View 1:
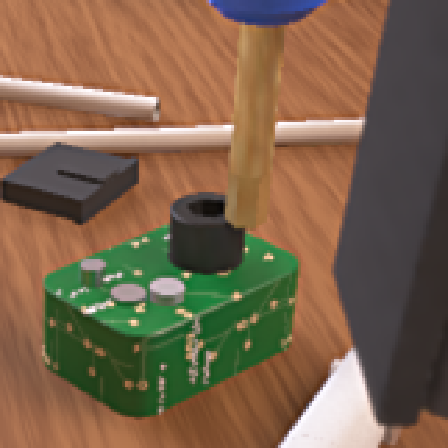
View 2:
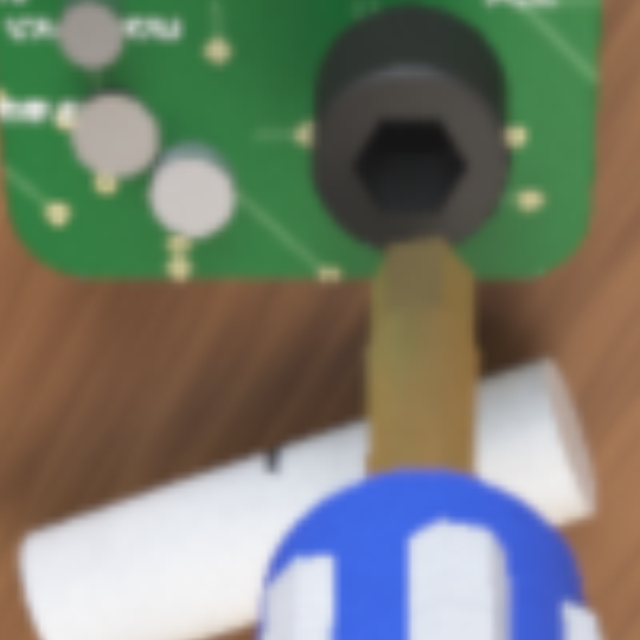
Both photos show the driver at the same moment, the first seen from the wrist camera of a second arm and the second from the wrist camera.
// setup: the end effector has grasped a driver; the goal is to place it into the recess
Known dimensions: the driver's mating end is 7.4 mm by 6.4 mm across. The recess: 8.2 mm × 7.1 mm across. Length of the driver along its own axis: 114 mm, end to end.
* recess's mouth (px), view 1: (208, 207)
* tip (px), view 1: (246, 221)
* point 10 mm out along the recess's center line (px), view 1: (211, 155)
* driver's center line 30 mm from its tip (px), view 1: (260, 54)
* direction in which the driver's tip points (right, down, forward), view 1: [0.02, 0.81, 0.59]
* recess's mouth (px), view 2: (410, 166)
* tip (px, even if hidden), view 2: (422, 278)
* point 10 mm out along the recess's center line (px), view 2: (409, 239)
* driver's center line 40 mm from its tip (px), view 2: (422, 609)
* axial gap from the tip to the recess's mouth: 0.2 mm
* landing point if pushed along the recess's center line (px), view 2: (422, 277)
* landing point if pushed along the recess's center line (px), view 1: (245, 222)

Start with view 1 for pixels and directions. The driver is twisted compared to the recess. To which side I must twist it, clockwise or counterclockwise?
Clockwise

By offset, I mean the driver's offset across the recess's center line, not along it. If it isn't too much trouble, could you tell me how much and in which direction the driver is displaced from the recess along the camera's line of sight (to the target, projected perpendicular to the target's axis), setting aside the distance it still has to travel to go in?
5.1 mm toward the camera

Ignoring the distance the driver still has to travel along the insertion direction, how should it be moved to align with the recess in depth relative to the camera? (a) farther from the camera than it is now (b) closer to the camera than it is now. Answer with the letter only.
a
